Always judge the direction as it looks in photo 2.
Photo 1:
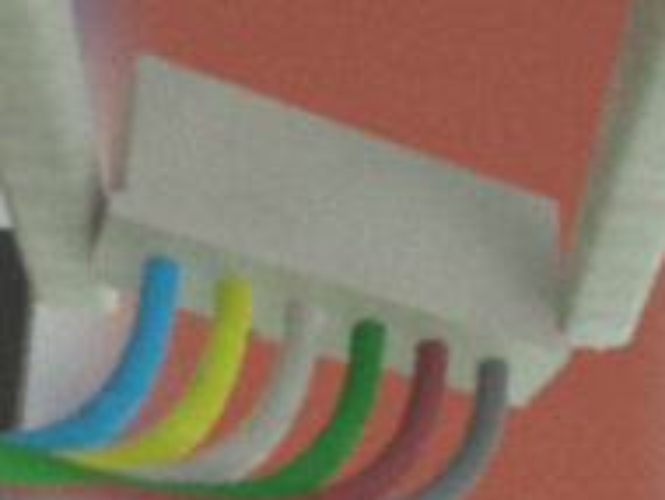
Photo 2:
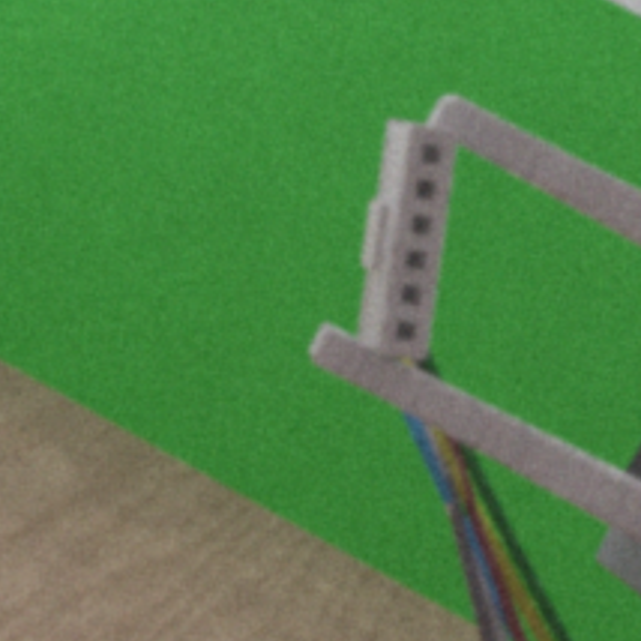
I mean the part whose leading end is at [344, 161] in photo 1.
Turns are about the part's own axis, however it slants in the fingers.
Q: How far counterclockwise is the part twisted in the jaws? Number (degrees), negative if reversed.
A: 20

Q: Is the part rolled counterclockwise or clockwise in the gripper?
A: counterclockwise
